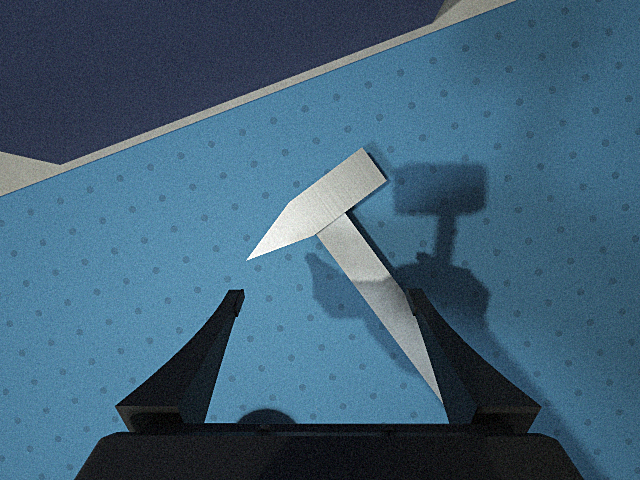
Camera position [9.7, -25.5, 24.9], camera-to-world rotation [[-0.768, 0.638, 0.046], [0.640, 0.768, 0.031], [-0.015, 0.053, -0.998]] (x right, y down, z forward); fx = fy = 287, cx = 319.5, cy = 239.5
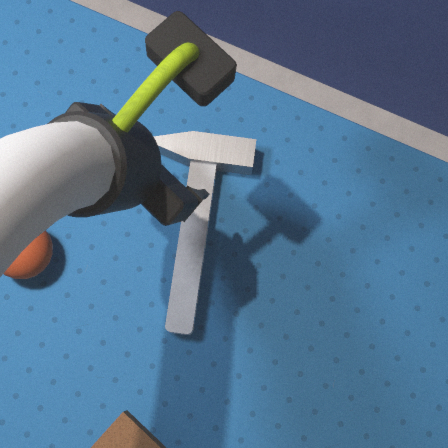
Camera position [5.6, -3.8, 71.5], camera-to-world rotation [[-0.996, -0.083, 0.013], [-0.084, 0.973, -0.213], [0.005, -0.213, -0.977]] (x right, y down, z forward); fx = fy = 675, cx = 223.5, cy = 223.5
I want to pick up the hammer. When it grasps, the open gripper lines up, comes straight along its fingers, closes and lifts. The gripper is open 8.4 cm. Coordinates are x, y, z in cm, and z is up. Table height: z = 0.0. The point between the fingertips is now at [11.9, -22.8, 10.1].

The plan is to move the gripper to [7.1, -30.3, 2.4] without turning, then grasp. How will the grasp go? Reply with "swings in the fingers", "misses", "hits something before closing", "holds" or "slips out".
hits something before closing

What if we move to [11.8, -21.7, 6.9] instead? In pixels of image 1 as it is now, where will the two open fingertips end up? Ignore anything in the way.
[271, 292] and [403, 292]

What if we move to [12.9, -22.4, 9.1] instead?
[240, 305] and [391, 304]
